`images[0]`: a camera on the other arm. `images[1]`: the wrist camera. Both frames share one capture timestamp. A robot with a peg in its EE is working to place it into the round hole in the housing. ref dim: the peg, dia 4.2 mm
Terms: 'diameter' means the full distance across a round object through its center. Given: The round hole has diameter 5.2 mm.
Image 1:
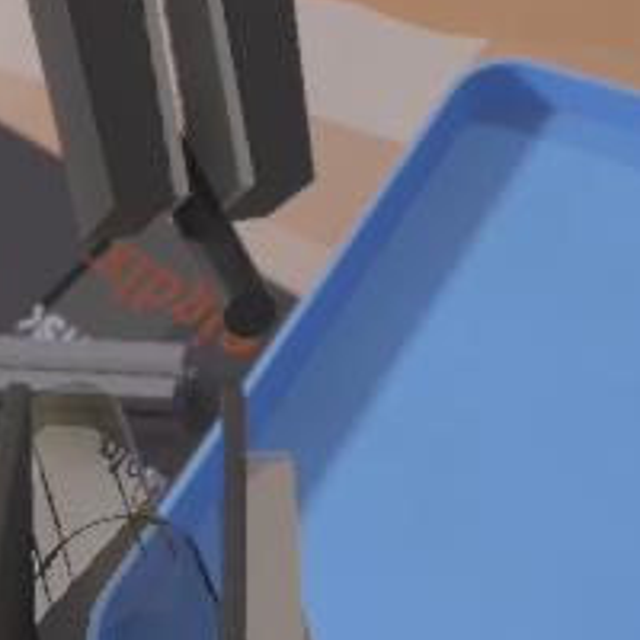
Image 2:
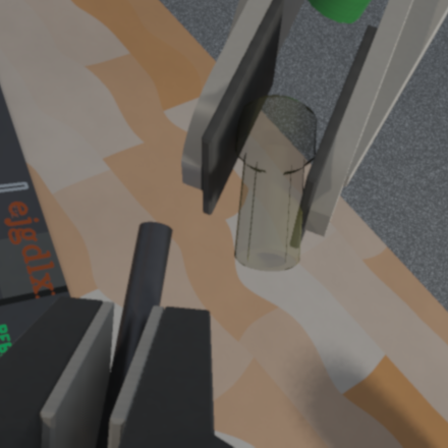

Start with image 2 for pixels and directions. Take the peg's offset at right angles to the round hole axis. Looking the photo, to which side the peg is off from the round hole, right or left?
Left

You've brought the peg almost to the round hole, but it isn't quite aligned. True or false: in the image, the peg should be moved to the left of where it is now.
False

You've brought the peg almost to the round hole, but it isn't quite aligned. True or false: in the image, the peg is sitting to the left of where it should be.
True

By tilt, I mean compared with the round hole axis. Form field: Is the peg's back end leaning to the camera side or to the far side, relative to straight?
The back end leans 2° to the far side.

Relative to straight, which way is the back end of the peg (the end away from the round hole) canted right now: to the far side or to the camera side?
Far side

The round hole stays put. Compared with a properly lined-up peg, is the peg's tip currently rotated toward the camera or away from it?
The tip is rotated 2° toward the camera.

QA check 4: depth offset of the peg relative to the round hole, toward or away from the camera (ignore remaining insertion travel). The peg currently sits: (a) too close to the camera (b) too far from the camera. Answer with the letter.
a

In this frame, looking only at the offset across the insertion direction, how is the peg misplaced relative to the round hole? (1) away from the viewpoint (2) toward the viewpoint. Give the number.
2

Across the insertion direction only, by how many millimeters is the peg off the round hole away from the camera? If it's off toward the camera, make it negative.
-7 mm
